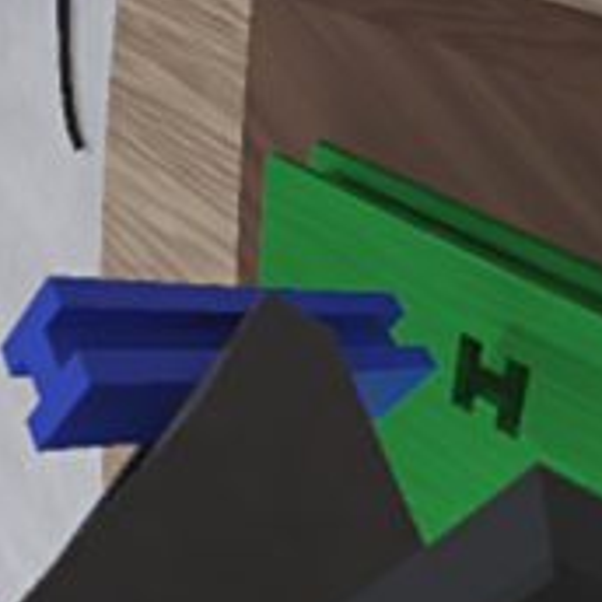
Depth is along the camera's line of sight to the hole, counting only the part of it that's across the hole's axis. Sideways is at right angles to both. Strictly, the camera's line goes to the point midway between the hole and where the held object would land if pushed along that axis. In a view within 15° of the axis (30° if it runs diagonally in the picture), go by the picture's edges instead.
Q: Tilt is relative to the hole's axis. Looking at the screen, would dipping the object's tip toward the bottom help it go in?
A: No
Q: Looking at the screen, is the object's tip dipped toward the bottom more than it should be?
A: Yes
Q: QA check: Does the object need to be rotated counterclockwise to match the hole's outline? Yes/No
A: Yes
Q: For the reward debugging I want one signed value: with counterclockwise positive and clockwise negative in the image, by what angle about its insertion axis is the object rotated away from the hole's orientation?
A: -29°
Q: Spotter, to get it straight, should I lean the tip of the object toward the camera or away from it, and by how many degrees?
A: Toward the camera, 14°
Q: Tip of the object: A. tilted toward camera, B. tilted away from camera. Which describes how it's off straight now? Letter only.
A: B
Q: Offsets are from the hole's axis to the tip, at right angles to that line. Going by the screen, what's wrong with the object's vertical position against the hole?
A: It's high
